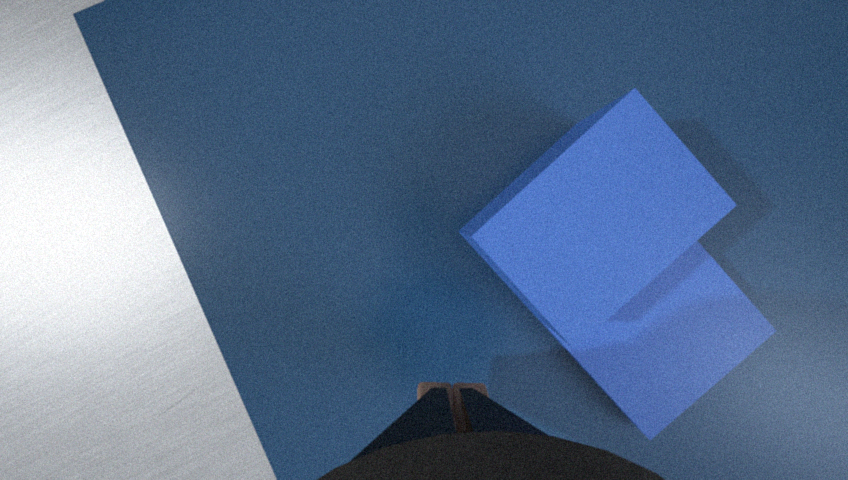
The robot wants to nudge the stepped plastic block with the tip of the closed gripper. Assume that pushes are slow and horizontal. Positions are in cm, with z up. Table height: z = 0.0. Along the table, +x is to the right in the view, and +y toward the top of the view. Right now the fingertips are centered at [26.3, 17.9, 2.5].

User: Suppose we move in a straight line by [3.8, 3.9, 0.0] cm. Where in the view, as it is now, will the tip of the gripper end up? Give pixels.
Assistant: [572, 287]

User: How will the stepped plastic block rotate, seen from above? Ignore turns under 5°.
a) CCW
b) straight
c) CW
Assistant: b

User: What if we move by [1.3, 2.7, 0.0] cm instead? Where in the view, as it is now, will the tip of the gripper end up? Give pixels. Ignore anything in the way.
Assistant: [492, 326]
